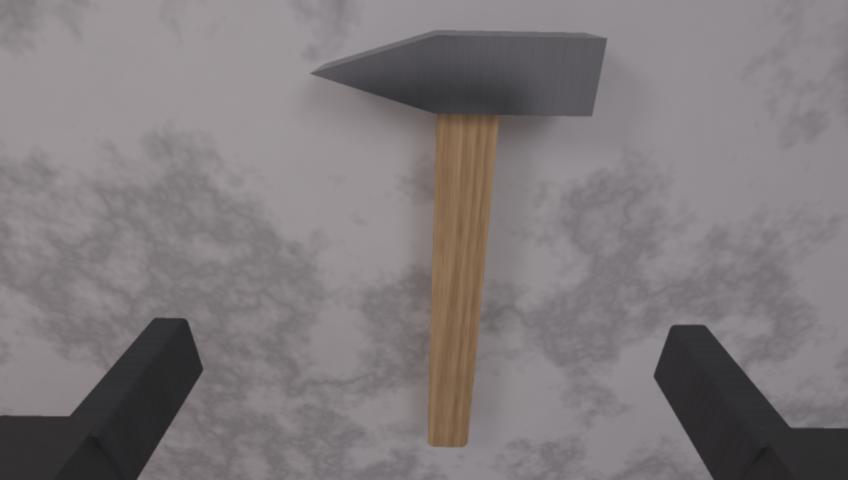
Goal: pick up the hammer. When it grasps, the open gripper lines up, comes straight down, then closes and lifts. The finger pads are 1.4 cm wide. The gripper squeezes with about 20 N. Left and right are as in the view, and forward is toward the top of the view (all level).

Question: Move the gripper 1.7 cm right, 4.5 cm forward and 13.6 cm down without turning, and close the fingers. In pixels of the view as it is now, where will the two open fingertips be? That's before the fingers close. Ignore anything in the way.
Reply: [349, 63] and [588, 64]

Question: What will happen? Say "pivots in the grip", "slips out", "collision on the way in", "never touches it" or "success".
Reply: collision on the way in
